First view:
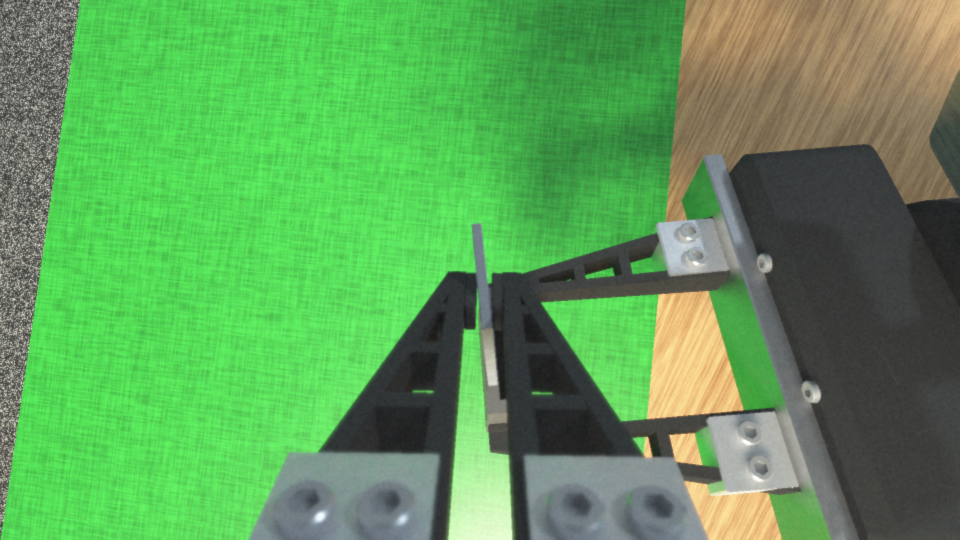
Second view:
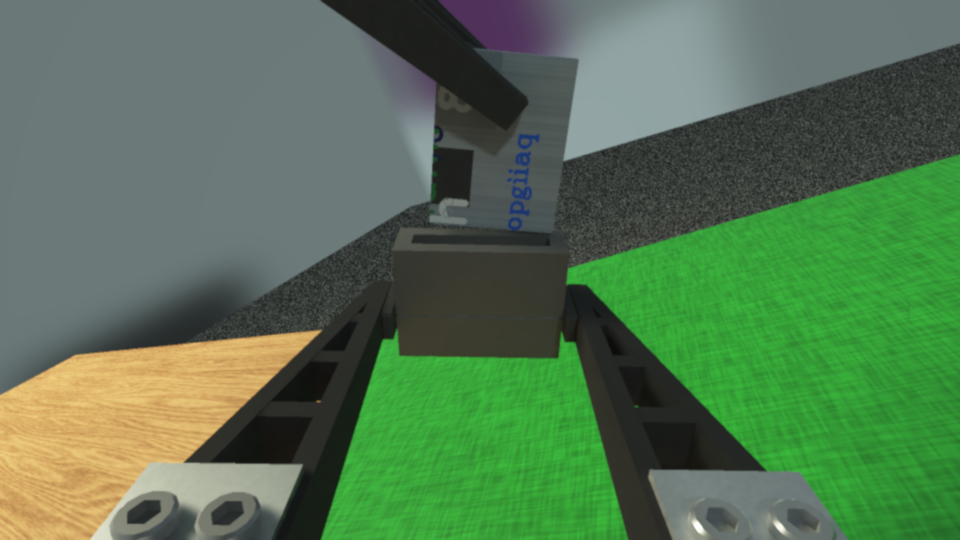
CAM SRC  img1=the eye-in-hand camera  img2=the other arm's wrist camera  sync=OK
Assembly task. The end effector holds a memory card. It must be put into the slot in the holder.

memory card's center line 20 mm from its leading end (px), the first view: (484, 301)

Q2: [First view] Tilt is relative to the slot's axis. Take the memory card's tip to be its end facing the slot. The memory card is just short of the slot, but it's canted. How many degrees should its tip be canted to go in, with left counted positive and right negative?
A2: +4°

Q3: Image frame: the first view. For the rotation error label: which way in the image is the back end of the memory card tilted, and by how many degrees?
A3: Left, 4°
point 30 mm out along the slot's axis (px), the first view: (511, 296)
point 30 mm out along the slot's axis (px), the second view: (484, 73)

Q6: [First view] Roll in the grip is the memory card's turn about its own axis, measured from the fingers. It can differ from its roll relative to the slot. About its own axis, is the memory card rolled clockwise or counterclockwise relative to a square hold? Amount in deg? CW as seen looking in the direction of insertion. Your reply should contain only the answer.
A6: 6° counterclockwise
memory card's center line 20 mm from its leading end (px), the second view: (501, 123)
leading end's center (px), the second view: (490, 227)

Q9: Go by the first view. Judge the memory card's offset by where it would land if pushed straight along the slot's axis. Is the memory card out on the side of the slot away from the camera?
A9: Yes

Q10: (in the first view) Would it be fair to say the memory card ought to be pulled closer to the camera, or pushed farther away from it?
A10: pulled
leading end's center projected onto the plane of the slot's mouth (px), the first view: (488, 340)
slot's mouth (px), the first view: (503, 346)
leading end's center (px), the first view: (488, 338)

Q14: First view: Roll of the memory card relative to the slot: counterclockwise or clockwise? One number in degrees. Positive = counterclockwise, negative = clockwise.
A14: 1
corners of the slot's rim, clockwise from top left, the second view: (413, 234), (548, 236), (550, 246), (411, 243)
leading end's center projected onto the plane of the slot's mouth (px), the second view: (490, 232)

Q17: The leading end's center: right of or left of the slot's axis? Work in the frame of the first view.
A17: left

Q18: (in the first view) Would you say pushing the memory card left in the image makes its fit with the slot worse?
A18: Yes
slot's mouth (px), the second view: (481, 240)

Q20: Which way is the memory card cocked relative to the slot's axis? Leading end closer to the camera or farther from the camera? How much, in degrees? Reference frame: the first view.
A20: 3° closer

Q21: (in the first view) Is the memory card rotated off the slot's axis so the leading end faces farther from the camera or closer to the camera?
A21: closer
